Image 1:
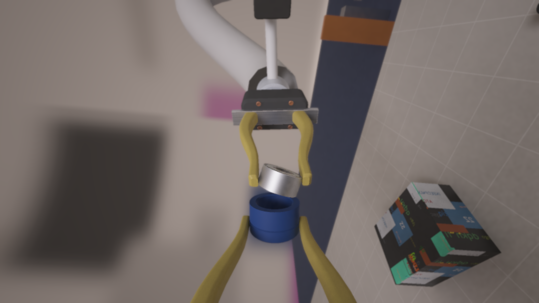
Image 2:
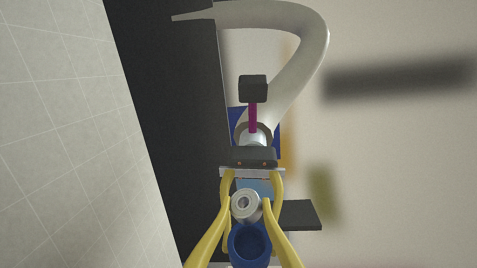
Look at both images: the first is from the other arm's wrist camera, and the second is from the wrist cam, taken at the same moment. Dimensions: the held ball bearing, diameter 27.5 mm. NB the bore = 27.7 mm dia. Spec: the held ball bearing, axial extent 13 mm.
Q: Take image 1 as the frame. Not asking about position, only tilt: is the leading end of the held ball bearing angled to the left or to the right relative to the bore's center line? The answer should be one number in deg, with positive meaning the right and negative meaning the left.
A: -18
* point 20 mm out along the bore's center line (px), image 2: [249, 230]
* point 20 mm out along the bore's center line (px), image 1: [274, 176]
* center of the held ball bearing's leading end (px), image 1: [276, 188]
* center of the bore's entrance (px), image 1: [274, 201]
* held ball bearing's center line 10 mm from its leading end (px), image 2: [244, 203]
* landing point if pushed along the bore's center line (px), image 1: [276, 212]
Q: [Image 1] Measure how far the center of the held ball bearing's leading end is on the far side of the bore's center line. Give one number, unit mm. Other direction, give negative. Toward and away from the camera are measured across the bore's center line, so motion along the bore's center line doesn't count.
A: -20.0
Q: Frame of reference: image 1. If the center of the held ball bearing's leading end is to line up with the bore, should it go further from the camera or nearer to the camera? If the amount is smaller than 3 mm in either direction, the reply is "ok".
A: further
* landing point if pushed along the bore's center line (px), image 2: [248, 219]
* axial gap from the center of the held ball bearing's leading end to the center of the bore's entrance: 17.2 mm
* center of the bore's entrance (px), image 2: [249, 241]
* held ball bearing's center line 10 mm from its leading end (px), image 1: [281, 174]
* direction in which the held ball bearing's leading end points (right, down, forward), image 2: [0.36, 0.70, 0.62]
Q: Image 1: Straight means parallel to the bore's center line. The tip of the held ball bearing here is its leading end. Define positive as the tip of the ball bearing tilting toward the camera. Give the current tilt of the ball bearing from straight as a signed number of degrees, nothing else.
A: 6
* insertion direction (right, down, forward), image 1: [0.00, 0.99, 0.16]
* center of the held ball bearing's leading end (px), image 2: [248, 209]
